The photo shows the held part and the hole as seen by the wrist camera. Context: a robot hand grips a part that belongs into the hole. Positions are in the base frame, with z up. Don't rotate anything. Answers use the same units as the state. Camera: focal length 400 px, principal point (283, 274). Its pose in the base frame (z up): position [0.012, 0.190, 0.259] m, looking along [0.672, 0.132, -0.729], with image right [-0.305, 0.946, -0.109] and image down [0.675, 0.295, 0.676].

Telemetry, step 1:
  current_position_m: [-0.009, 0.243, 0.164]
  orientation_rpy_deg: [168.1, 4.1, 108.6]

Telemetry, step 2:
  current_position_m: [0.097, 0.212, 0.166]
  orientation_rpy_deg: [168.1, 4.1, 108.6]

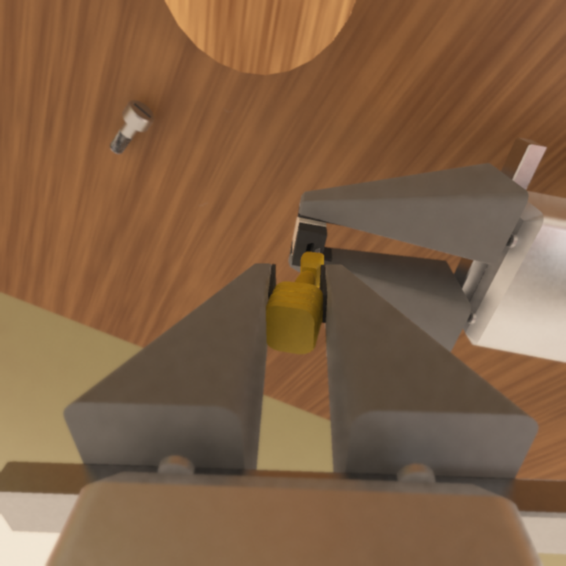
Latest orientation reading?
[168.1, 4.1, 108.6]
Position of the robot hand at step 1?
[-0.009, 0.243, 0.164]
